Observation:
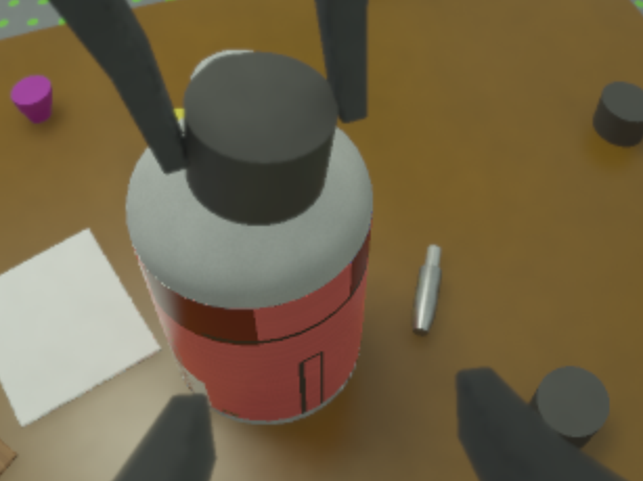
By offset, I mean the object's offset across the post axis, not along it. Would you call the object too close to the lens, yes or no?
Yes
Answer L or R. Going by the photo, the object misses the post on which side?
R
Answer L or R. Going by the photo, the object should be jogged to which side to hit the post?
L
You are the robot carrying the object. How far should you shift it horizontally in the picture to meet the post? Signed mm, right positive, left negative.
-2.4 mm
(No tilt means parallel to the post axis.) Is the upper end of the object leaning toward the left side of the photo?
No
